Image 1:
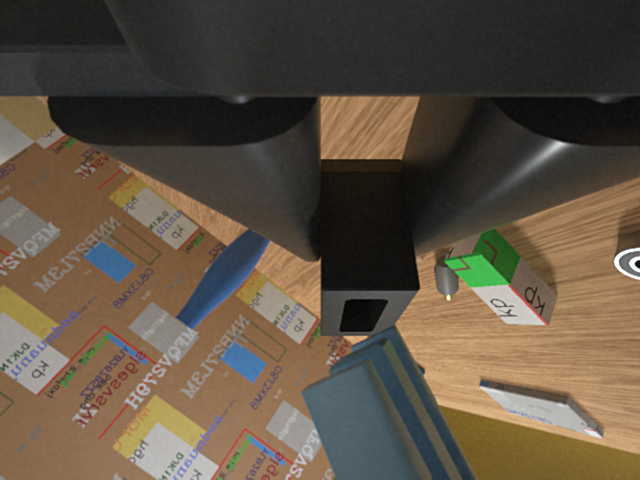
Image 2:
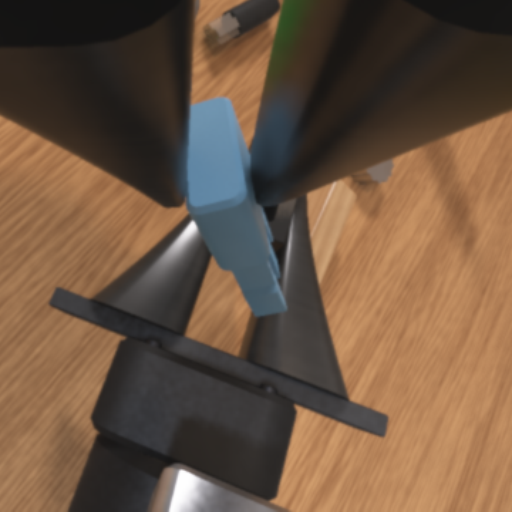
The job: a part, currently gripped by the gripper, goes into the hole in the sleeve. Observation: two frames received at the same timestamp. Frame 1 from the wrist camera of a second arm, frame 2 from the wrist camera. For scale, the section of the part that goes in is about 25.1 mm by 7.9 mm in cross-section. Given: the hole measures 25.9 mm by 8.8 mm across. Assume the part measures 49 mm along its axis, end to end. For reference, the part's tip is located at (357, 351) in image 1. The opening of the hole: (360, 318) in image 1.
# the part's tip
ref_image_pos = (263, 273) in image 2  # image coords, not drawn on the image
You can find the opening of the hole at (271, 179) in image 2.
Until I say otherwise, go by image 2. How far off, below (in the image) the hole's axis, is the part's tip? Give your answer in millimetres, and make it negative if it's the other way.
30.0
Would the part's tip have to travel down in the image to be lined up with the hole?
No
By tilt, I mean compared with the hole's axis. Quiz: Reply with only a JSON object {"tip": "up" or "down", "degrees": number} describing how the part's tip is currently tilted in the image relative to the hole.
{"tip": "down", "degrees": 22}
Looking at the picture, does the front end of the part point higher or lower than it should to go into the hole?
lower
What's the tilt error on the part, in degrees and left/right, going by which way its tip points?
19° right
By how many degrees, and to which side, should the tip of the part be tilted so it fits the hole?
19° to the left
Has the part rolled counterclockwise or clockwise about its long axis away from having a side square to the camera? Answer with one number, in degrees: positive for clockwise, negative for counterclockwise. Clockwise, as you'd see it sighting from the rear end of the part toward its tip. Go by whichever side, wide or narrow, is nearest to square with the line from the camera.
12
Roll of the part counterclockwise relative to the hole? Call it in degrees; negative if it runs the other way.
26
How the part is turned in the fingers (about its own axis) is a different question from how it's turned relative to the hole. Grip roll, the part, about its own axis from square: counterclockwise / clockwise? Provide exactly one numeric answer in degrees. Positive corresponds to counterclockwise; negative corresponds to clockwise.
0
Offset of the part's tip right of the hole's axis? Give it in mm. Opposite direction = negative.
-6.5
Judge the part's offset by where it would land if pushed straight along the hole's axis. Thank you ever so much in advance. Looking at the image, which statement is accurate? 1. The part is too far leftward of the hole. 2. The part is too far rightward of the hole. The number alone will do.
1
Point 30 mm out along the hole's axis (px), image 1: (370, 476)
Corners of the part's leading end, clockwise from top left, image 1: (299, 393), (353, 344), (395, 324), (365, 363)
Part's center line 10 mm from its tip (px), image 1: (394, 426)
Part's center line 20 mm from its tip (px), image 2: (245, 230)
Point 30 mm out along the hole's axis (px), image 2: (293, 140)
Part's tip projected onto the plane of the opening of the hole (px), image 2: (255, 279)
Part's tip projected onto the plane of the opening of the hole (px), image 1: (353, 260)
